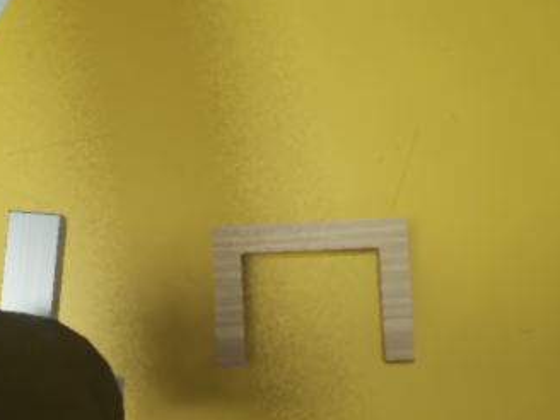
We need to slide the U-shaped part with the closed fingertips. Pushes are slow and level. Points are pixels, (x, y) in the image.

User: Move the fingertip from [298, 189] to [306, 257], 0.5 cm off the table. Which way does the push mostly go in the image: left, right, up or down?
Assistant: down

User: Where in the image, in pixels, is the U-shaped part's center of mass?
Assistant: [310, 274]

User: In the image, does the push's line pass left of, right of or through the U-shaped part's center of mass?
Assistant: Through it

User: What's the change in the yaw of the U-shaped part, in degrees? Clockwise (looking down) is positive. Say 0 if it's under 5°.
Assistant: 0
